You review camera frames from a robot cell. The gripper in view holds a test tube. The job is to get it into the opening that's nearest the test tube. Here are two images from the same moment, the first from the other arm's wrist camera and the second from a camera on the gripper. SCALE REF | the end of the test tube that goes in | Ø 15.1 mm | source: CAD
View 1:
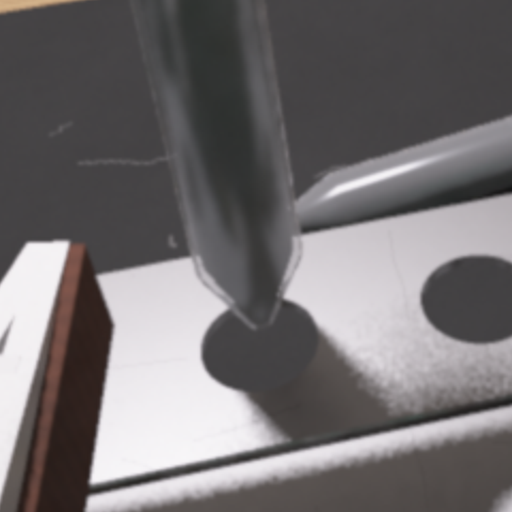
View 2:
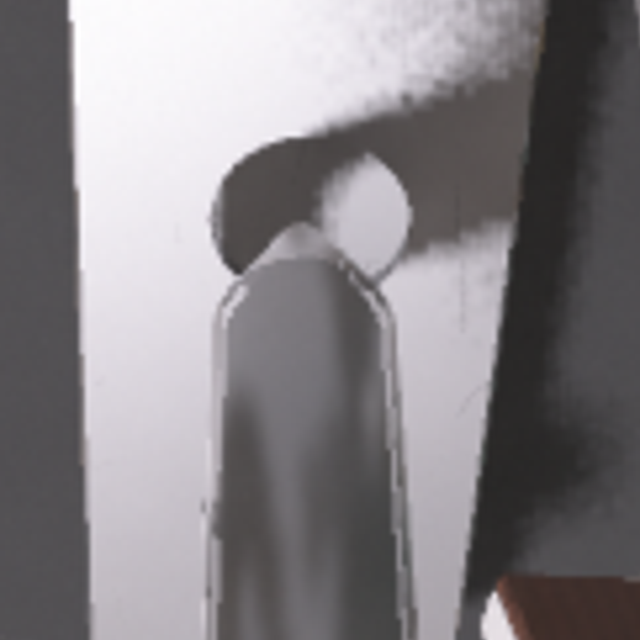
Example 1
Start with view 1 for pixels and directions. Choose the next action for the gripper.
Tilt the test tube's tail end 2° farther from the camera, pivoting on its tip. Then guide it straight in.
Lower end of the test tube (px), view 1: (260, 319)
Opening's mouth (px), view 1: (259, 342)
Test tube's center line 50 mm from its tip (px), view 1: (205, 39)
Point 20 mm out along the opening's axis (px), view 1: (238, 242)
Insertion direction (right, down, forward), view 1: [0.10, 0.84, 0.53]
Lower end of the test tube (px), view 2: (302, 241)
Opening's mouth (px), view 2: (310, 224)
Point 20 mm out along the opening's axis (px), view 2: (304, 363)
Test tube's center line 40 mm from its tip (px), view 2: (308, 550)
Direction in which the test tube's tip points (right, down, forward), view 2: [-0.01, -0.71, 0.71]
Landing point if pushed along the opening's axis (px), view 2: (303, 216)
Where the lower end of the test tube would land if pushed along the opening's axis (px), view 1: (264, 337)
